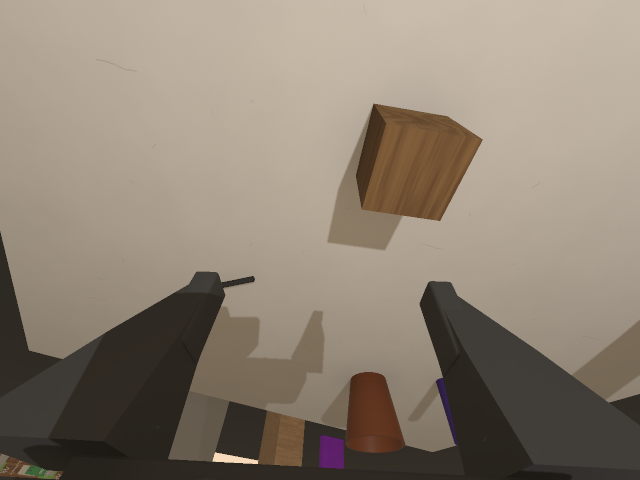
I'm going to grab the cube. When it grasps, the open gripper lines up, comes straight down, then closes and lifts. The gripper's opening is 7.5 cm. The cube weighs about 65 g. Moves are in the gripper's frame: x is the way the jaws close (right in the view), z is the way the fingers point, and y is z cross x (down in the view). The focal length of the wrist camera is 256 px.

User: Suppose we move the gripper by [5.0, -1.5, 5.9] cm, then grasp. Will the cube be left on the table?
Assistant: Yes

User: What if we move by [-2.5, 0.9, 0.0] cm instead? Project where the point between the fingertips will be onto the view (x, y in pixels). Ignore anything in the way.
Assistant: [258, 300]

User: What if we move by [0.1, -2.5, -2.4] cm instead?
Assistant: [326, 296]
